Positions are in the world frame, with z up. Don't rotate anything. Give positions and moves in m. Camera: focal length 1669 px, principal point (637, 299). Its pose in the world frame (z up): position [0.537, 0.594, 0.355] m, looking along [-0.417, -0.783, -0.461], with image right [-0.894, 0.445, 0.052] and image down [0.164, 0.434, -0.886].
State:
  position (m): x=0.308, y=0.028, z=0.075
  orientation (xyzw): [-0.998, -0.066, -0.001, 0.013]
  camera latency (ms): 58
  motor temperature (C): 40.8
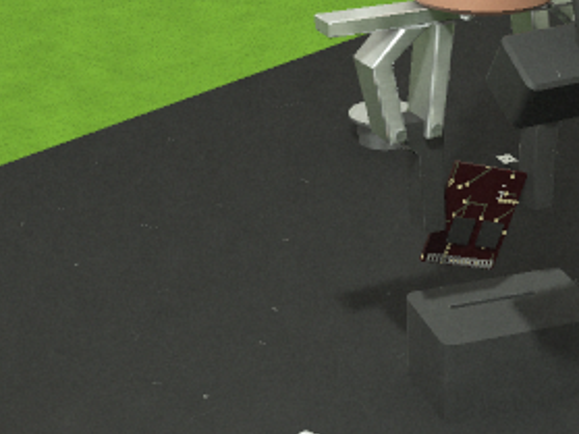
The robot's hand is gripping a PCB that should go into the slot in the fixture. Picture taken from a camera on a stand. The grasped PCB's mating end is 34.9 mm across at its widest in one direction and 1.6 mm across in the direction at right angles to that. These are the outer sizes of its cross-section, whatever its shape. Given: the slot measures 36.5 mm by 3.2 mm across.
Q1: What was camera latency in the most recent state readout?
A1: 58 ms

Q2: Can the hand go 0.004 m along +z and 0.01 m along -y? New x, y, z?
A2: x=0.308, y=0.018, z=0.079
